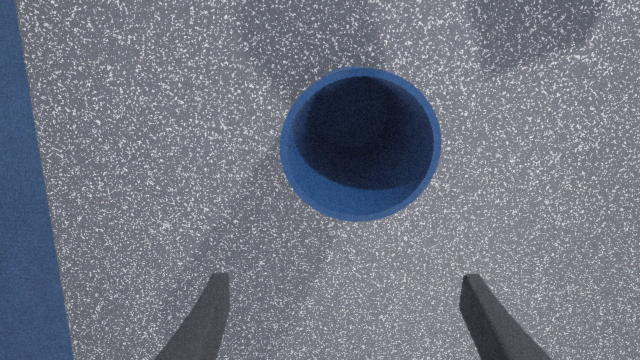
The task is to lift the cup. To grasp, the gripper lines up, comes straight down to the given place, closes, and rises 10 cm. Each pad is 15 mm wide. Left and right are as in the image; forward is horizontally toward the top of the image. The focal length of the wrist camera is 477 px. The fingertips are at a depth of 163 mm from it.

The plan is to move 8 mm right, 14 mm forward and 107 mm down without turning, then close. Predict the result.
It's held firmly, and lifts cleanly.

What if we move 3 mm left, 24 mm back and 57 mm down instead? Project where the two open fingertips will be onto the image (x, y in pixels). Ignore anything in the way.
[248, 260] and [416, 261]

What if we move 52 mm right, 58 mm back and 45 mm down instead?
[363, 335] and [530, 336]
